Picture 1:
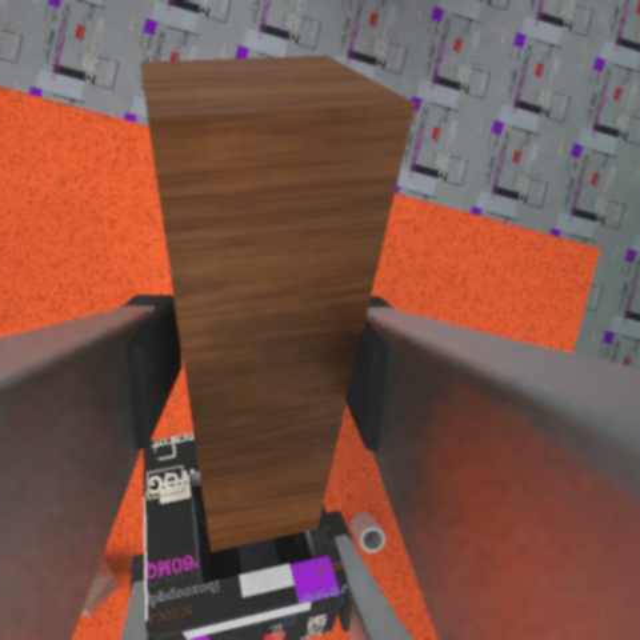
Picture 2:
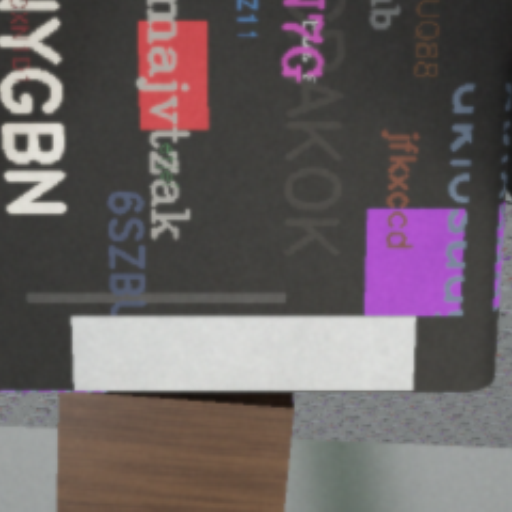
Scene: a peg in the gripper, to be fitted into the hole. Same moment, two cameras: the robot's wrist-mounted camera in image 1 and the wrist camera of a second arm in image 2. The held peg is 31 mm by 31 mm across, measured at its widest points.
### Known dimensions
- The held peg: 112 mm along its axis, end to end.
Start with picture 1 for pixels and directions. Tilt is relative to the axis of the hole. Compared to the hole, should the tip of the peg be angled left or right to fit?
Right.
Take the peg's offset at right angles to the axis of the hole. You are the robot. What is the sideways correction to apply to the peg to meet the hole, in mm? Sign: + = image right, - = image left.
-3 mm
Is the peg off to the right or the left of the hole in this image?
The right
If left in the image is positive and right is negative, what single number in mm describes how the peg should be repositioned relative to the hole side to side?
+3 mm
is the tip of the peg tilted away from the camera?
no
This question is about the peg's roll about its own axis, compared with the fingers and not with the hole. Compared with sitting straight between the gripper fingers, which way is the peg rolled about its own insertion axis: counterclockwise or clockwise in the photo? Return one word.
counterclockwise
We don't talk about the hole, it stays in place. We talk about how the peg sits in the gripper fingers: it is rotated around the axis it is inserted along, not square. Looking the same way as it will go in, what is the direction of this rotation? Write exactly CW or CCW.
CCW
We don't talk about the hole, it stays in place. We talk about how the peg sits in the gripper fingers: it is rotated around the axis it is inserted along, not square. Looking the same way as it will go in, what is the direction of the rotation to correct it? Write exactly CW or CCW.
CW
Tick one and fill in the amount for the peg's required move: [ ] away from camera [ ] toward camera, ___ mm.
Toward camera, 2 mm
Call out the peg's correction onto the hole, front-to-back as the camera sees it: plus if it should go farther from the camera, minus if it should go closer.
-2 mm
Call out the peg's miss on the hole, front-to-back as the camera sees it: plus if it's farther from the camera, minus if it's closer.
+2 mm
